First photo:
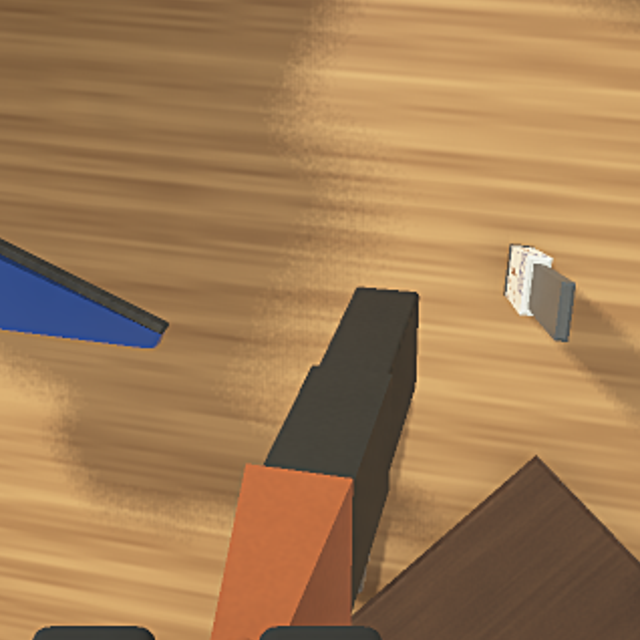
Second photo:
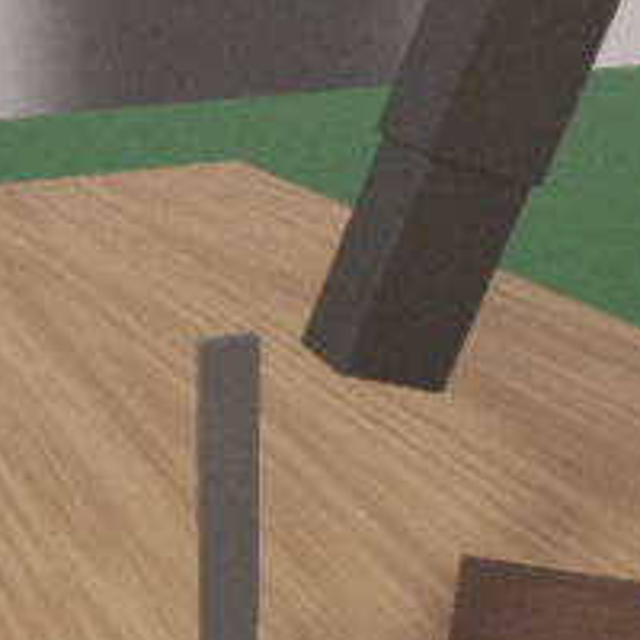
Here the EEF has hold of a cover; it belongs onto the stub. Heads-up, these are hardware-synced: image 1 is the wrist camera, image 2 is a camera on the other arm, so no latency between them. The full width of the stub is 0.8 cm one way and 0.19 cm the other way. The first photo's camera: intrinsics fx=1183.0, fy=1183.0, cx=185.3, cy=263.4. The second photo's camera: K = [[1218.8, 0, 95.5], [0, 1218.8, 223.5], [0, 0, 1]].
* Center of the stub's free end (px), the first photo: (565, 312)
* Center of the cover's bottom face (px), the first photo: (386, 337)
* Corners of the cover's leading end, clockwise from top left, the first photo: (355, 285), (419, 291), (416, 389), (354, 382)
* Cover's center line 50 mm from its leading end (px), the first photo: (301, 554)
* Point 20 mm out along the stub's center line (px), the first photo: (583, 328)
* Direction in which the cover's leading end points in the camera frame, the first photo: [0.32, -0.38, 0.87]
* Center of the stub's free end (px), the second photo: (228, 335)
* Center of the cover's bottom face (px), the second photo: (370, 369)
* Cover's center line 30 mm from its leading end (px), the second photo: (476, 112)
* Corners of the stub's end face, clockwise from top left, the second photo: (201, 338), (252, 330), (255, 333), (204, 340)
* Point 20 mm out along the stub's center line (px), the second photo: (228, 180)
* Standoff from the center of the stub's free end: 0.003 m
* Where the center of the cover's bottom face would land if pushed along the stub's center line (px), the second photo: (369, 393)
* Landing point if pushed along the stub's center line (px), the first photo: (387, 335)

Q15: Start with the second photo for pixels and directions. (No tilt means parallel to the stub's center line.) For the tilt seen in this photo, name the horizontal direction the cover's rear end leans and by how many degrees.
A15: Right, 19.9°

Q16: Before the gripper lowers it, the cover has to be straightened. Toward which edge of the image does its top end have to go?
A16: Left

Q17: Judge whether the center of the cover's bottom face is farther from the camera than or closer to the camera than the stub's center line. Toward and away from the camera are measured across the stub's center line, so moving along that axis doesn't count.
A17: Closer

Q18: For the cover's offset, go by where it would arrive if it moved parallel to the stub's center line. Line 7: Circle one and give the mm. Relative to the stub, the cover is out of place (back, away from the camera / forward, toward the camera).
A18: Forward, toward the camera, 17 mm

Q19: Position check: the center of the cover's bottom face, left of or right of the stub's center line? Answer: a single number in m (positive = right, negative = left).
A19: +0.017

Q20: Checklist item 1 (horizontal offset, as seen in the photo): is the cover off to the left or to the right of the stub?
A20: Right

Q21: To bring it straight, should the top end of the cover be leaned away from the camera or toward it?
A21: Lean it 5.2 degrees toward the camera.

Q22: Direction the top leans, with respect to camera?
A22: Away from the camera.

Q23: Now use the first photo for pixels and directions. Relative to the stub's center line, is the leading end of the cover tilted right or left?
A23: Right

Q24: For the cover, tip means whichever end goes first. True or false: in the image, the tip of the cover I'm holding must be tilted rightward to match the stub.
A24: False

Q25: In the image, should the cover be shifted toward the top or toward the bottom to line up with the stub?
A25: Toward the top
